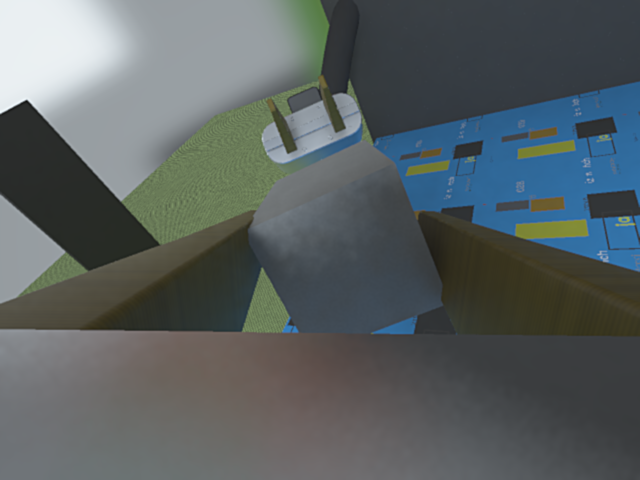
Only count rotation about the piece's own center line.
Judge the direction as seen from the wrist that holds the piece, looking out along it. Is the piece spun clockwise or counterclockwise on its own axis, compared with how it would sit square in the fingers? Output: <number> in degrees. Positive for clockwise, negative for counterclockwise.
-25.0
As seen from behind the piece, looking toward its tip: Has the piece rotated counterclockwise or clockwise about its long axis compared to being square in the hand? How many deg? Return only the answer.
25.0 degrees counterclockwise
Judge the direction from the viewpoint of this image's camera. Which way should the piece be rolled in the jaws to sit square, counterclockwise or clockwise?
Clockwise
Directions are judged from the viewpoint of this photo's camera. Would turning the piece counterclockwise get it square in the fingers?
No
